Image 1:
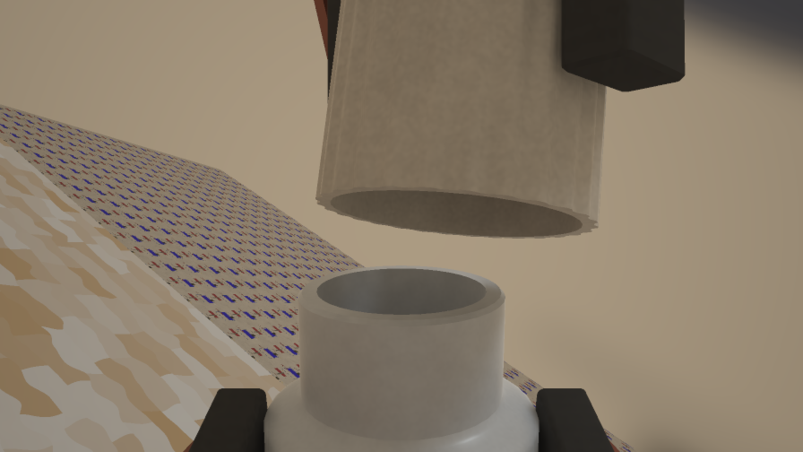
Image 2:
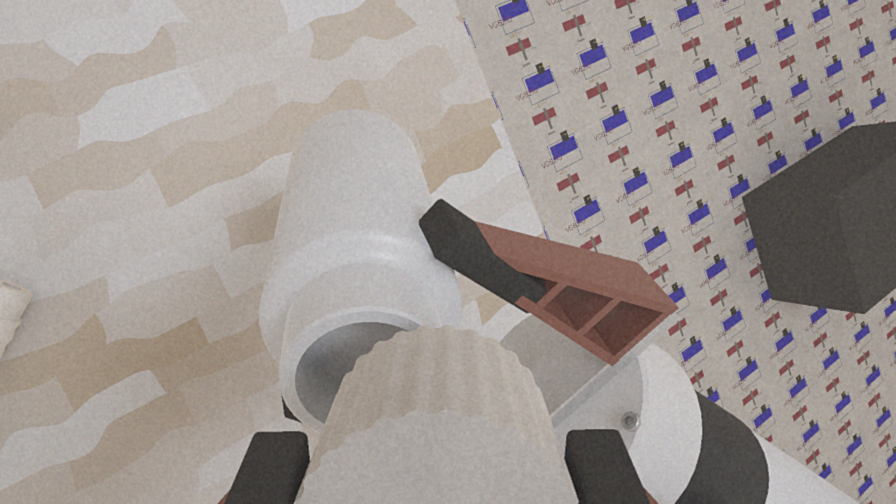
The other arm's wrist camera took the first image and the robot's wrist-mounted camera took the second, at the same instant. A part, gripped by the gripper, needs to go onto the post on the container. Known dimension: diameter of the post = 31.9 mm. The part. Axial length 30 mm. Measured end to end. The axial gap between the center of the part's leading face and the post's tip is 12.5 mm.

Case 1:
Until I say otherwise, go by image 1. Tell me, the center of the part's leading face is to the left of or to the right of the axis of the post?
right
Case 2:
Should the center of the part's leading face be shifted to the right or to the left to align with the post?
left
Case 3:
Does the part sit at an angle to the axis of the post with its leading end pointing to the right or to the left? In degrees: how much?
left, 5°
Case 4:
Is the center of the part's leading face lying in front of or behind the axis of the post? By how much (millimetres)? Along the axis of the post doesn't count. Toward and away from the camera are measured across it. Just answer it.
in front, 9 mm
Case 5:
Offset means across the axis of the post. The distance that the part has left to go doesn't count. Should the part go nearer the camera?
No
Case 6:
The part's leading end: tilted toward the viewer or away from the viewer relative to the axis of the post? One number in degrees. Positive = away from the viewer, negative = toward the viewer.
-17
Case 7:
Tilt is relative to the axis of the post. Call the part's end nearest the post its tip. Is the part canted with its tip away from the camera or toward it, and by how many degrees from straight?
Tip toward the camera, 17°
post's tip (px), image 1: (401, 288)
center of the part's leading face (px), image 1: (453, 217)
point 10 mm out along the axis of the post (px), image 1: (401, 224)
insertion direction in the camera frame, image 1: [0.00, 0.99, 0.16]
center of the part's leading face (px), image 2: (439, 426)
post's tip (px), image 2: (366, 379)
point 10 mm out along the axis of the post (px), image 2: (368, 417)
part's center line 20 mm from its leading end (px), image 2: (437, 497)
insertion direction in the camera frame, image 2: [-0.15, -0.47, 0.87]
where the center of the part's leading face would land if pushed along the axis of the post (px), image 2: (430, 379)
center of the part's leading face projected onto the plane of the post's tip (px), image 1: (451, 307)
